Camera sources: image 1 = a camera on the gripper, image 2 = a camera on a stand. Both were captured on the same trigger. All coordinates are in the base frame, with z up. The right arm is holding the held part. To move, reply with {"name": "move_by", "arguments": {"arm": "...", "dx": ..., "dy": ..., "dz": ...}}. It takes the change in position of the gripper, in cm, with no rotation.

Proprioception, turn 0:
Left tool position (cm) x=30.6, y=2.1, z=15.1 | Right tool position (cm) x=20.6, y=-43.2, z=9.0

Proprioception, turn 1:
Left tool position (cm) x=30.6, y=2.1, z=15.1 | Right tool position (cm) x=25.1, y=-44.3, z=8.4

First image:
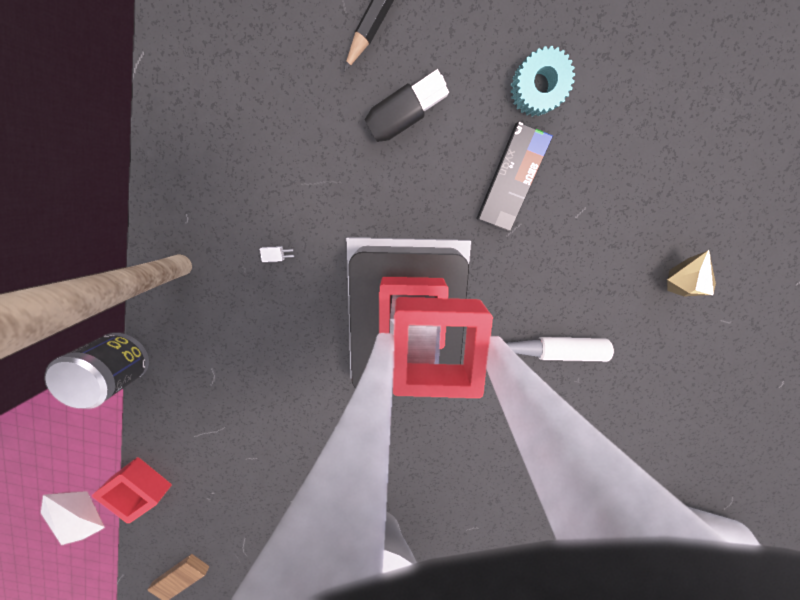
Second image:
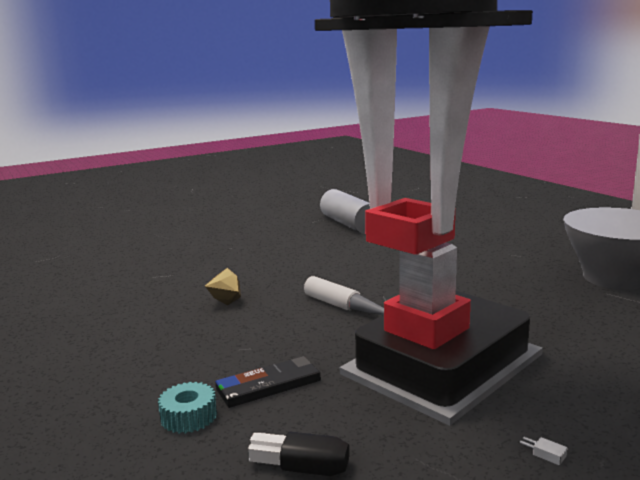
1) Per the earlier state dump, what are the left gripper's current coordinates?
x=30.6, y=2.1, z=15.1
